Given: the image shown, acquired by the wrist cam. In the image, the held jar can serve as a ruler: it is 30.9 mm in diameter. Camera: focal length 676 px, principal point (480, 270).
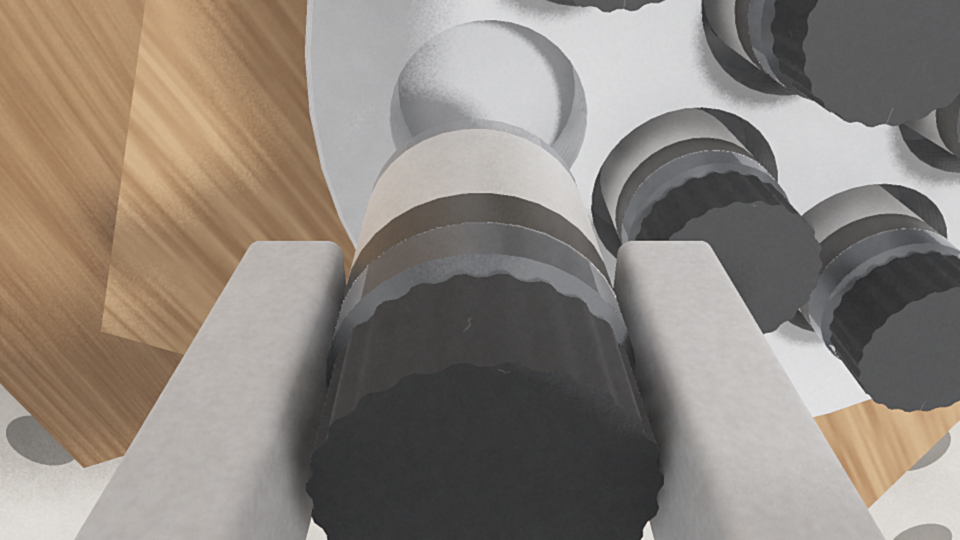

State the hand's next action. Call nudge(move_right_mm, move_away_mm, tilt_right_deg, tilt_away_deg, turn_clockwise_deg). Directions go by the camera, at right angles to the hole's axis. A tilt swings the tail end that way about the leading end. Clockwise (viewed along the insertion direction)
nudge(2.9, 0.0, -1, 0, 0)
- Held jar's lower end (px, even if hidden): (475, 215)
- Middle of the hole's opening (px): (488, 123)
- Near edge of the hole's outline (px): (485, 20)
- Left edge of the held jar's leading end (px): (384, 219)
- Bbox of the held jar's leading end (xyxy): [384, 128, 565, 291]
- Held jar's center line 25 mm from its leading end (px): (478, 313)
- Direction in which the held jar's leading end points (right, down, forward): [-0.02, -0.52, 0.85]
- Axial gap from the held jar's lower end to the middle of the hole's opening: 40 mm
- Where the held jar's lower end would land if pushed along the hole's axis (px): (474, 123)
